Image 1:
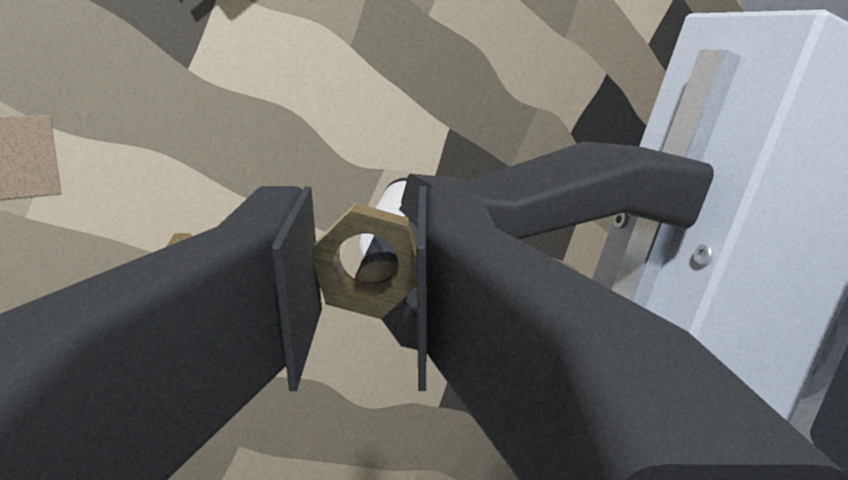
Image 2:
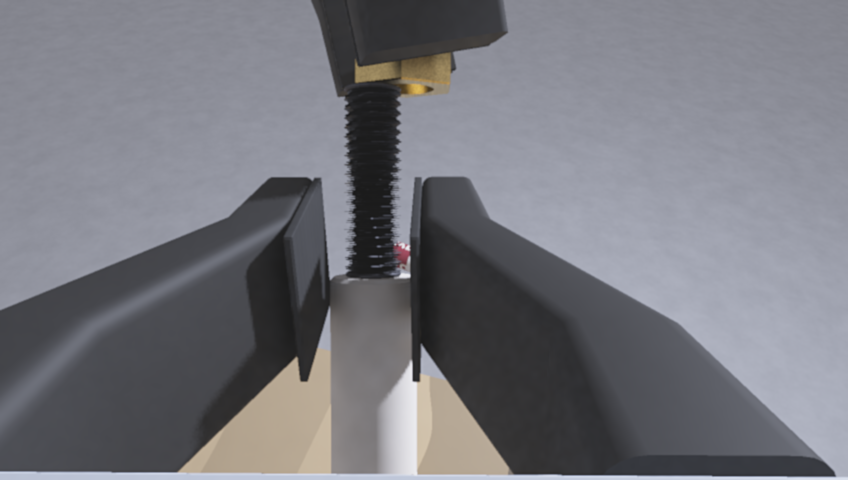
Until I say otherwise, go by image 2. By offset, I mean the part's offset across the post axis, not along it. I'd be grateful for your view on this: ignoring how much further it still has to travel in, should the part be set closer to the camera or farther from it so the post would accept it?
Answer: closer
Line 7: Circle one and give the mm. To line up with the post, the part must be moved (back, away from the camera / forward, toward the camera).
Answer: Forward, toward the camera, 3.0 mm
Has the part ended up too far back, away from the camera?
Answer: Yes
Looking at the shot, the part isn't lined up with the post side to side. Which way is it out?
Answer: Right
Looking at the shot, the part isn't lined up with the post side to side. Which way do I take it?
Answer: Left
